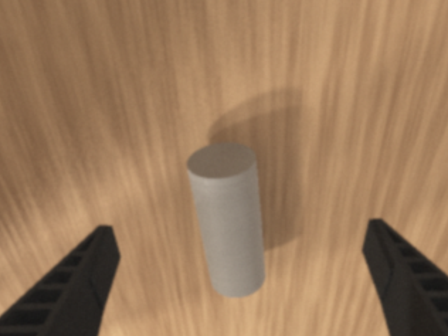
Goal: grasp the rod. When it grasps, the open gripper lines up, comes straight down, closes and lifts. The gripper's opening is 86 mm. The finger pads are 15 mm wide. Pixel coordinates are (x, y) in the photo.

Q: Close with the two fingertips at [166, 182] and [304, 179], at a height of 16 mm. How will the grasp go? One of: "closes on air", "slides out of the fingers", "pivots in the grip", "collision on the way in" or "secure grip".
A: secure grip
